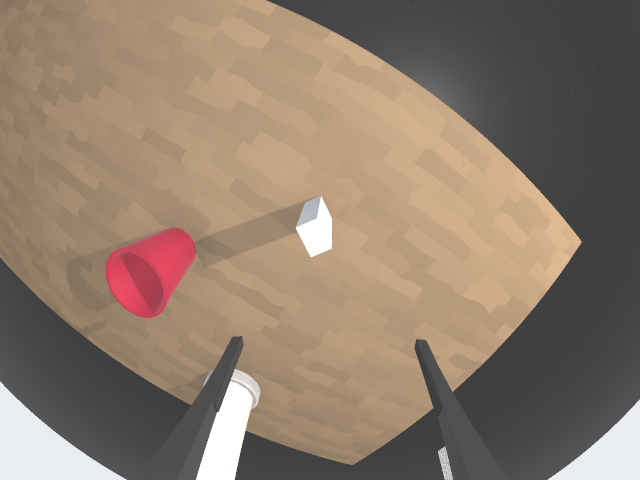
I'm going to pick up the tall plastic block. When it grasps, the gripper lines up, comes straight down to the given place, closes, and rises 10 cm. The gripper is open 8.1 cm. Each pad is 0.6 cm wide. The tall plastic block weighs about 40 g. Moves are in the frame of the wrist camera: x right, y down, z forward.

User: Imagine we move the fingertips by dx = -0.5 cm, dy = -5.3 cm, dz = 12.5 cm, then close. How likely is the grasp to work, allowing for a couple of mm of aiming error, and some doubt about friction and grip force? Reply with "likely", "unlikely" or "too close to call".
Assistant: likely
